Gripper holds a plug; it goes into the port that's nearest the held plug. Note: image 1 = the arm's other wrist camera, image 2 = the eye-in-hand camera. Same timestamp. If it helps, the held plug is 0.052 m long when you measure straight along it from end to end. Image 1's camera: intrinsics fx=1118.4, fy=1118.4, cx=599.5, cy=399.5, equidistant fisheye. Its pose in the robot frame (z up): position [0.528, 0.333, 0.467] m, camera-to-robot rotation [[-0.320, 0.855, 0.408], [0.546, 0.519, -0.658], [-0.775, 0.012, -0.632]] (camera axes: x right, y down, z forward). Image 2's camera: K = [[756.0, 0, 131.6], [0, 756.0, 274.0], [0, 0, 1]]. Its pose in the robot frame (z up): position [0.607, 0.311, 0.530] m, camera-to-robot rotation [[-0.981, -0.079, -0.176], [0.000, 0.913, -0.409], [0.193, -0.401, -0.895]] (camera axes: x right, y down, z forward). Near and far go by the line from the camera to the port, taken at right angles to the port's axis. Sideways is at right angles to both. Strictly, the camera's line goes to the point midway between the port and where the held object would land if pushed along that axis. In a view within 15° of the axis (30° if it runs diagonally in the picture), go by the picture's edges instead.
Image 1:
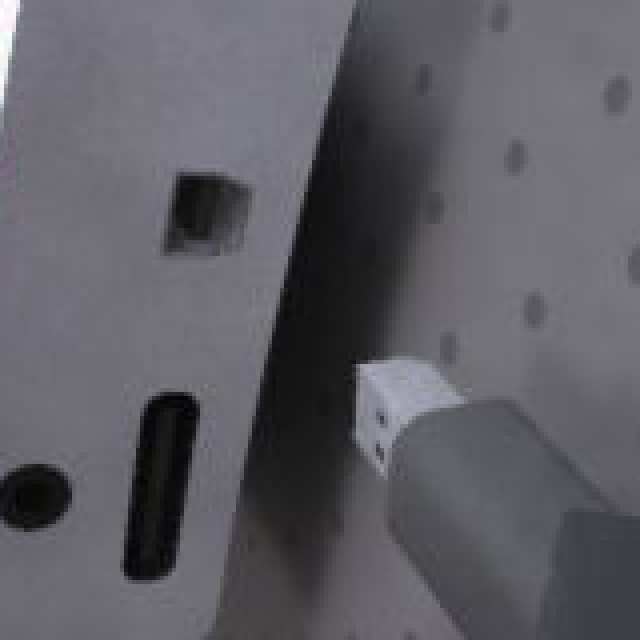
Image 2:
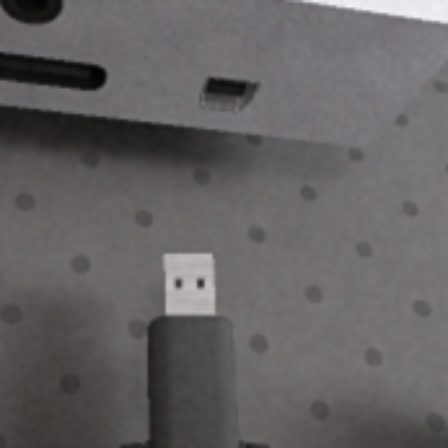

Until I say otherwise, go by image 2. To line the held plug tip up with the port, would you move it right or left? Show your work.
Leading end at (187, 261), port at (227, 94)
Gap along the axis ≈ 27.6 mm
Pushed straight in, it lands at (182, 127)
Its miss has a component of 45.9 px left
Scale that way ≈ 5.57 px/mm
Offset = 45.9 / 5.57 = 8.2 mm
Final answer: Right
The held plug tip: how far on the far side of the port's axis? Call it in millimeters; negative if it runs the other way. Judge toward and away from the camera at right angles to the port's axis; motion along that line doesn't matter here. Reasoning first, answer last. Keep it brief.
Image 2: leading end at (187, 261), port at (227, 94)
Image 1: leading end at (391, 394), port at (207, 216)
Let g be the gap along the axis, d the offset away from image 2's camera, and s the offset to the right in image 2
s ≈ -8.2 mm
In image 2 it looks 27.1 mm out along the axis: 0.8 g + 0.6 d + 0.02 s = 27.1
In image 1 it looks 4.4 mm across the axis (right is positive): 0.91 d + 0.42 s = 4.4
Solving: g = 27.6 mm, d = 8.6 mm
Final answer: 8.6
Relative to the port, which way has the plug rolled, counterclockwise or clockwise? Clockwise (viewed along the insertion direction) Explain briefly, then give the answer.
Across its leading end, its midline runs from (163, 261) to (210, 261)
Matched to the port, that would run from (164, 259) to (209, 263)
So it's rolled about 11° counterclockwise
Final answer: Counterclockwise
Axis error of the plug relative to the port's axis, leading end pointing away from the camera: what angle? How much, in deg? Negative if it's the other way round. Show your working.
If it were straight, the plug would be seen about 65° from end-on
It's seen about 65° from end-on
Its back end leans 65 - 65 = 0°
Final answer: 0
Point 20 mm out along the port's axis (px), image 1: (267, 302)
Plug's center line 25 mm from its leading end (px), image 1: (528, 562)
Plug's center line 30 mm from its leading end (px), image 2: (193, 436)
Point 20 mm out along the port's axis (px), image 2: (233, 194)
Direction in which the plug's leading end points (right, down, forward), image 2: [0.00, -0.91, 0.41]
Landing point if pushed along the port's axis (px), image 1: (290, 265)
